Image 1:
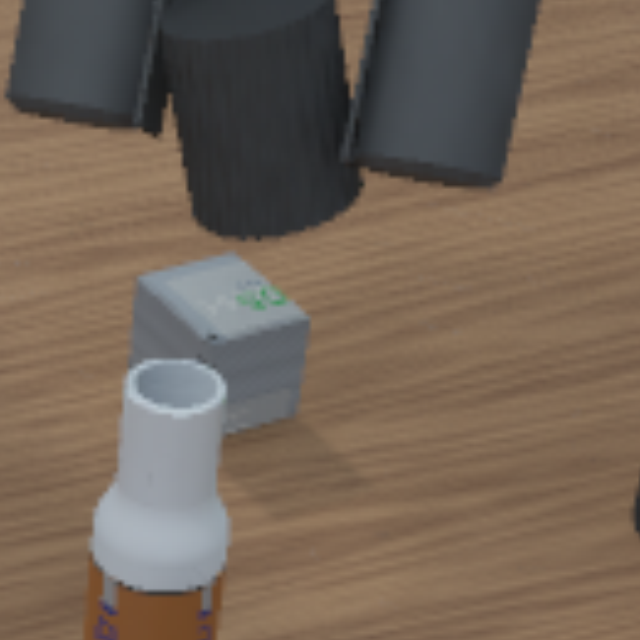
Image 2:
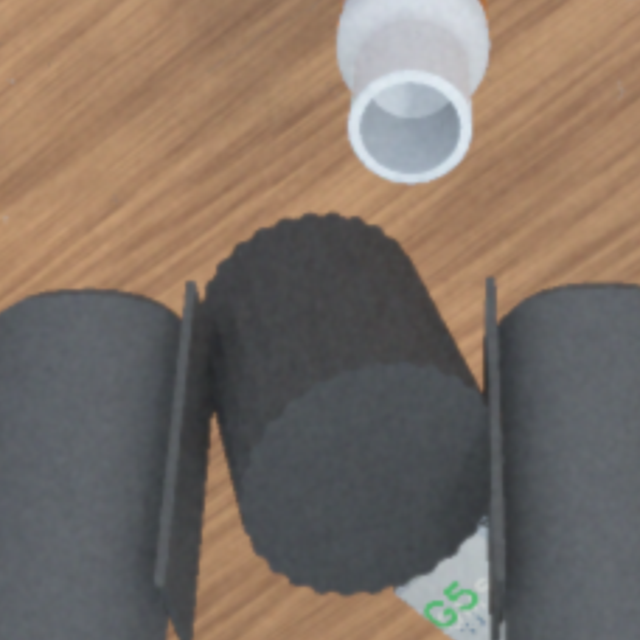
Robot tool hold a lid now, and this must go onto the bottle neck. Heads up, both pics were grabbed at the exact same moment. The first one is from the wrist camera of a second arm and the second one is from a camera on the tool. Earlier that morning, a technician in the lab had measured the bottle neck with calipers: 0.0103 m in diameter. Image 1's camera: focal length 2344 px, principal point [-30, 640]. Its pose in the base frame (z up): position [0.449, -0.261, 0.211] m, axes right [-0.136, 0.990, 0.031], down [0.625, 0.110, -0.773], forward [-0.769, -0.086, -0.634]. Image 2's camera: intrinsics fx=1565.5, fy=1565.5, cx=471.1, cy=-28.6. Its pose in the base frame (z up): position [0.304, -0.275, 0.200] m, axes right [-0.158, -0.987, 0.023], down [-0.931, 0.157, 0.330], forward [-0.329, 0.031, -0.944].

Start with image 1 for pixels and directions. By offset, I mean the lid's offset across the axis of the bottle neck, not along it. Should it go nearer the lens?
Yes

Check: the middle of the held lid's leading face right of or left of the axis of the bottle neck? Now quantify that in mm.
7.8 mm right

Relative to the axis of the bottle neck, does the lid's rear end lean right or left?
Left

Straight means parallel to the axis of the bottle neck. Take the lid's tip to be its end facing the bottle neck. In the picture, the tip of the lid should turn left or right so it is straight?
left
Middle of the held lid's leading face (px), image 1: [277, 198]
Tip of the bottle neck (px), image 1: [175, 384]
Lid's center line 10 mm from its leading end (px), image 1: [261, 102]
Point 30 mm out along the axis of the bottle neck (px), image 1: [204, 110]
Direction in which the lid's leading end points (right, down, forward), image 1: [0.23, 0.79, 0.56]
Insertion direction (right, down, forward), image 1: [-0.03, 0.77, 0.63]
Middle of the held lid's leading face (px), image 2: [310, 315]
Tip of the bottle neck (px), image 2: [410, 128]
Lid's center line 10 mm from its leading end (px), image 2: [340, 391]
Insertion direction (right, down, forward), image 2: [-0.02, -0.33, 0.94]
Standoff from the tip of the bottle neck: 19.3 mm
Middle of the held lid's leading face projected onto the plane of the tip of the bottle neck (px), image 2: [327, 191]
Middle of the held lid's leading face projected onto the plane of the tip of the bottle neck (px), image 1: [255, 368]
